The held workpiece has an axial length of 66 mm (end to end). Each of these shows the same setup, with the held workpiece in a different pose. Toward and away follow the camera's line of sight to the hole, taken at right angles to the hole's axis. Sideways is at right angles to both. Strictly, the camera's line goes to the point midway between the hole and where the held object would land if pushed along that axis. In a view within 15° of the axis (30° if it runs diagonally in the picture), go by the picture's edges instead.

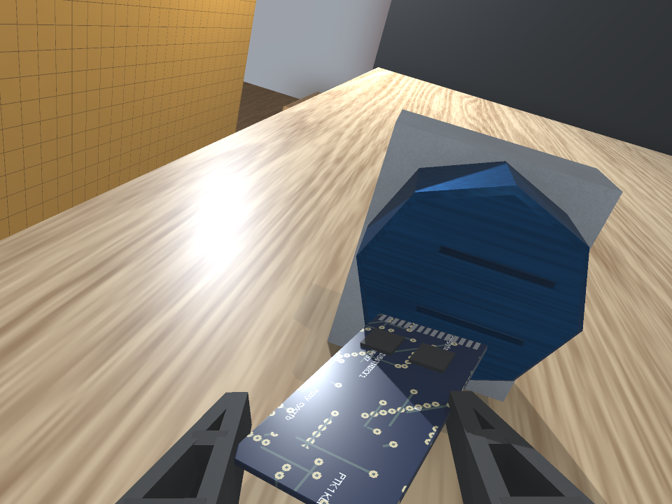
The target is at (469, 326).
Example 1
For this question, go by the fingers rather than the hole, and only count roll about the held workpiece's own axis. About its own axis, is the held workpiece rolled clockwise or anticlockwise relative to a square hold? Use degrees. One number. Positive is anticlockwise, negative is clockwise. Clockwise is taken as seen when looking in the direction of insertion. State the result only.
-2
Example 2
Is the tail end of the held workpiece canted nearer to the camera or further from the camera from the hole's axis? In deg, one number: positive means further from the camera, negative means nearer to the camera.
-6

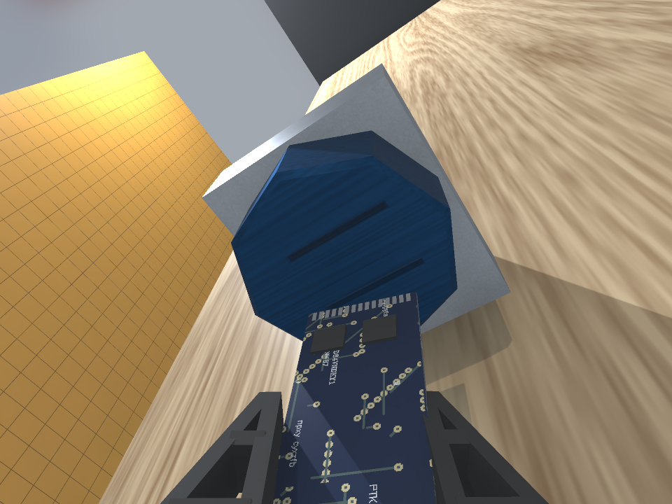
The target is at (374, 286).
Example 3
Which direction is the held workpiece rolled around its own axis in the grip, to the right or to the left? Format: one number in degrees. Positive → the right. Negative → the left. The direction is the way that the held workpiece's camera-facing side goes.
-18
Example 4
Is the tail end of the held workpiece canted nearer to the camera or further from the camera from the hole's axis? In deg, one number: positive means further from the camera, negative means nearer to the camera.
1

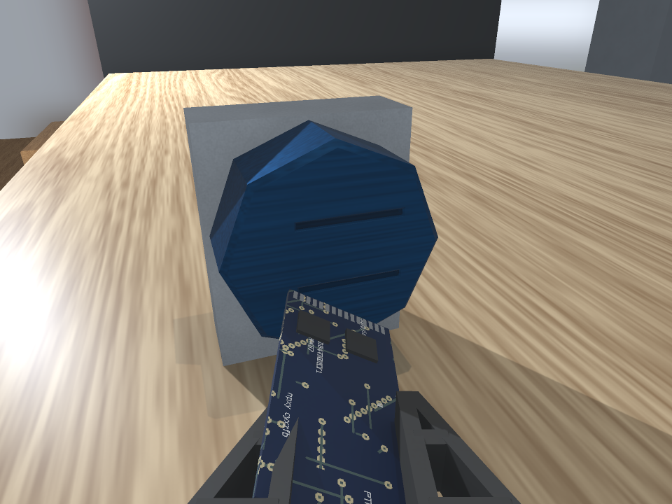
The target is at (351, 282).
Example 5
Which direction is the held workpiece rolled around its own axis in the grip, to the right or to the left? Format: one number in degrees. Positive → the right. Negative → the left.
26

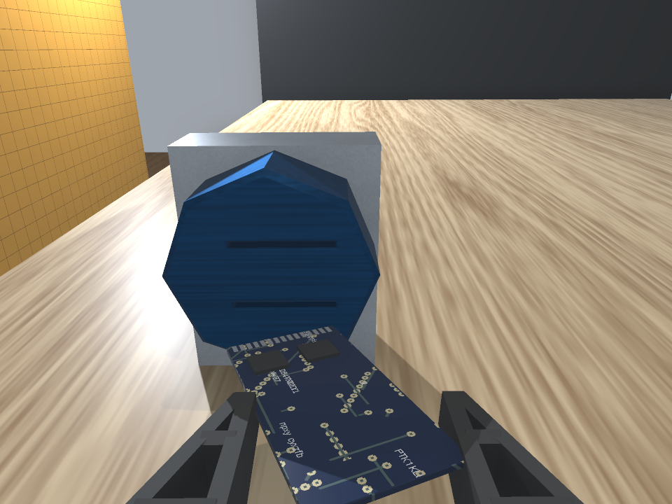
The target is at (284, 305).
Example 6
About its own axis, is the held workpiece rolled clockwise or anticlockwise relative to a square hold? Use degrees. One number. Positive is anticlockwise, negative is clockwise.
2
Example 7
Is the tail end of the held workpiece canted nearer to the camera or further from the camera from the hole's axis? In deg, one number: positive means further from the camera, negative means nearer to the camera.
-13

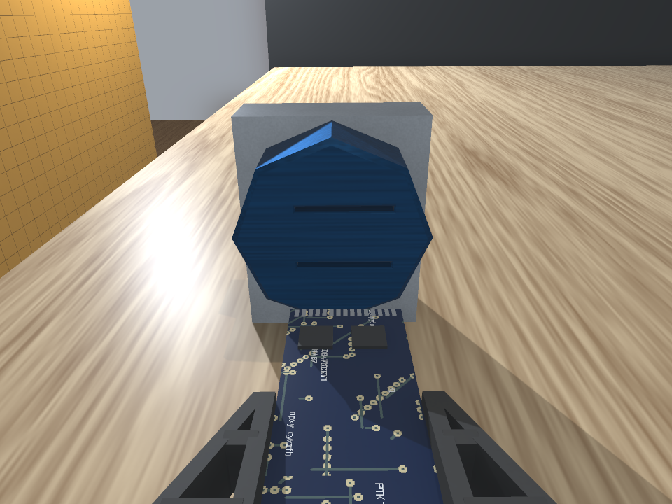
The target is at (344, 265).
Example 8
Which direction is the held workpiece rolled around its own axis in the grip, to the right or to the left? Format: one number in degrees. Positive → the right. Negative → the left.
0
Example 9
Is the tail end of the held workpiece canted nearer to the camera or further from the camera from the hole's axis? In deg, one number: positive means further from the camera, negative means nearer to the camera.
0

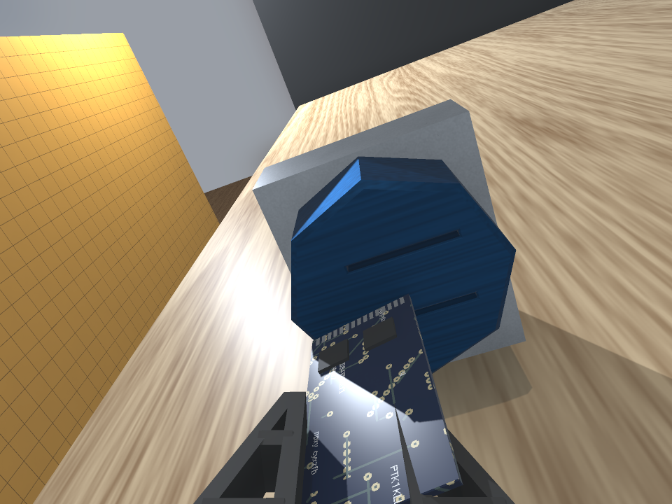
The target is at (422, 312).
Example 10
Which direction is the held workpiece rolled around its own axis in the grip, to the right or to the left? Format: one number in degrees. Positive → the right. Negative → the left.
-30
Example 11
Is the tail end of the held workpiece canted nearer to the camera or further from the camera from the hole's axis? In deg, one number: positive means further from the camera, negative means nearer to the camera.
-3

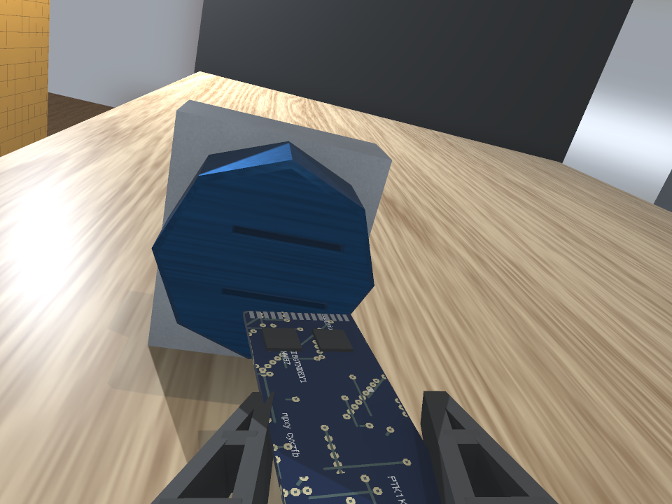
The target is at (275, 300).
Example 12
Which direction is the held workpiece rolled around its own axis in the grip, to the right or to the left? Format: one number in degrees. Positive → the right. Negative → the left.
13
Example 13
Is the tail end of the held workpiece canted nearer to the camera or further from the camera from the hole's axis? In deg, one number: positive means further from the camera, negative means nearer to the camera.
2
